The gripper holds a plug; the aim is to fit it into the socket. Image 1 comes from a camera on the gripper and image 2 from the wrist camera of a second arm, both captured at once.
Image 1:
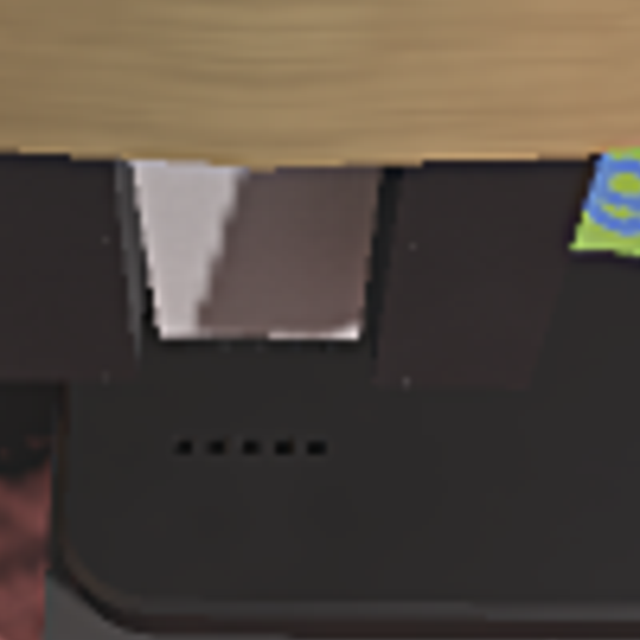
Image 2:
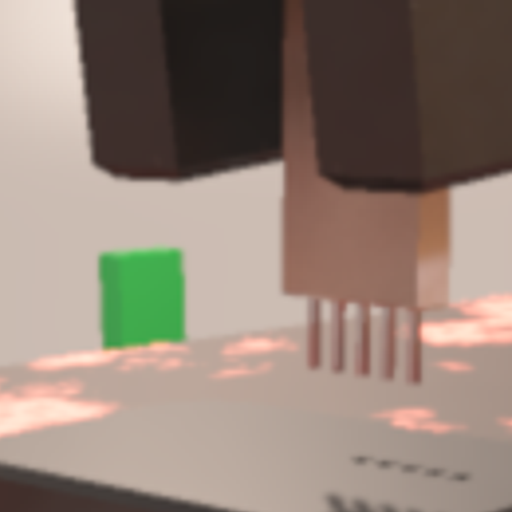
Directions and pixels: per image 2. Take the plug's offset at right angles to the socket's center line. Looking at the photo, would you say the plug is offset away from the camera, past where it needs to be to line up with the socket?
No
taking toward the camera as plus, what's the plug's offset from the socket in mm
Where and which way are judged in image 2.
+3 mm
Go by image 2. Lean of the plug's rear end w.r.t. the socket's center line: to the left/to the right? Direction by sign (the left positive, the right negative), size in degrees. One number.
-2
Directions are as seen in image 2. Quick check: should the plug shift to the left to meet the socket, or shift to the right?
It should shift to the right.
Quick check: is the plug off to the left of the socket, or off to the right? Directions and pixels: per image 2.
It's off to the left.
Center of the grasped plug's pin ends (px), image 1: (260, 347)
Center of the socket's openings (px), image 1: (249, 444)
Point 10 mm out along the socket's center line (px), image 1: (250, 390)
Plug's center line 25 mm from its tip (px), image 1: (257, 177)
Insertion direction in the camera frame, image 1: [0.00, 0.29, 0.96]
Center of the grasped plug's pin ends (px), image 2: (362, 375)
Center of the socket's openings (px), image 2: (409, 468)
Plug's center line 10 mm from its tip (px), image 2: (364, 242)
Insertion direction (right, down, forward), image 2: [0.01, 0.99, 0.14]
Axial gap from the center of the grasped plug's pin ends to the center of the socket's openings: 8 mm
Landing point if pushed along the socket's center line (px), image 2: (364, 477)
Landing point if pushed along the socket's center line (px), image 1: (259, 391)
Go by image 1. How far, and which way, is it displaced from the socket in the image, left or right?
1 mm right
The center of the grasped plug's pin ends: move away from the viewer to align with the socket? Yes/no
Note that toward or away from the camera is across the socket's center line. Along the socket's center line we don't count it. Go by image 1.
No
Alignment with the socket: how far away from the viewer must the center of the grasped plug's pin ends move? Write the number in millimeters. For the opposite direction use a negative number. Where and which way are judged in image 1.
-4
